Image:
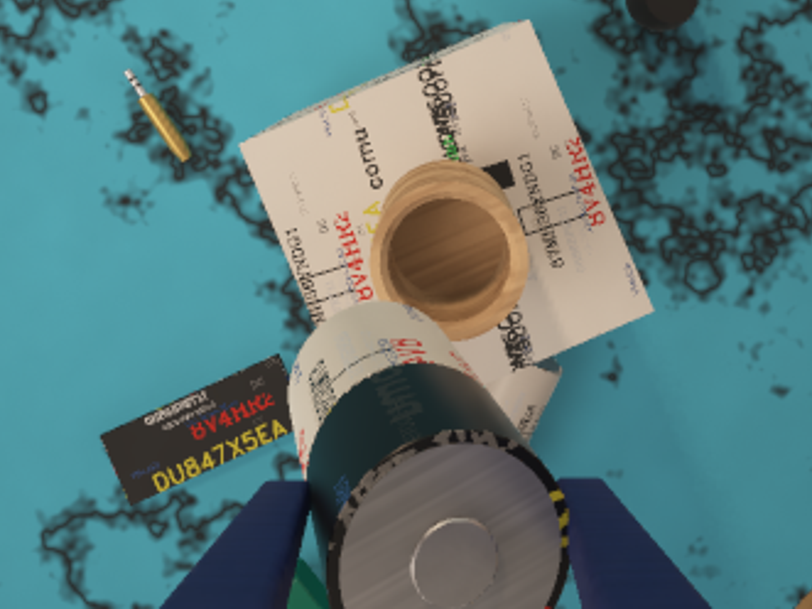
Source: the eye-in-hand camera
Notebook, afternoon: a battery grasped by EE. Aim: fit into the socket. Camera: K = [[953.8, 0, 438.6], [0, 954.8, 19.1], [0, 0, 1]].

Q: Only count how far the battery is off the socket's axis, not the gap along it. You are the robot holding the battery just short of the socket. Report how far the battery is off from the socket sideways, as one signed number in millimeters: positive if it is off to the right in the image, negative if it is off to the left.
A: -15.7 mm
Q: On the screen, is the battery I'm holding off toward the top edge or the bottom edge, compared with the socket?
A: bottom
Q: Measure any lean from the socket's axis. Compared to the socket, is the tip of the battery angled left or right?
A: Left.
